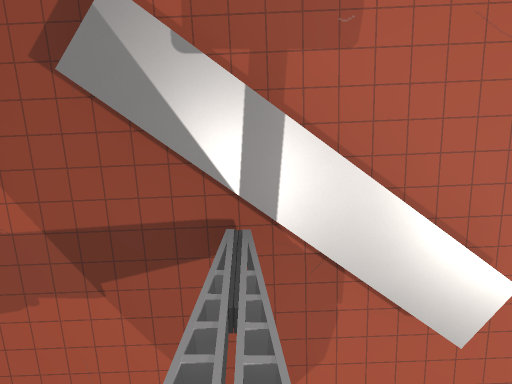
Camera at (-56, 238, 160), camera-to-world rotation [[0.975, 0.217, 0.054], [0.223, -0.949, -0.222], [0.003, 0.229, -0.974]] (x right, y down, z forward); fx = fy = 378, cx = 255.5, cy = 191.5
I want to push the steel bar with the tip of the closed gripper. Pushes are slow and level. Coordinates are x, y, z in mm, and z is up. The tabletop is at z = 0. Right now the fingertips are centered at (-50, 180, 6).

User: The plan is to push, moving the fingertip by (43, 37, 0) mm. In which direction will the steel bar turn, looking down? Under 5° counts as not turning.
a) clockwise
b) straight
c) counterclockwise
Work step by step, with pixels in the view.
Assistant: The push goes from (238, 241) to (359, 181).
In the view, it goes mostly right.
The center of mass is at (300, 180).
The push's line passes below the center of mass.
Pushing right, below the center of mass, turns it counterclockwise.
Answer: c
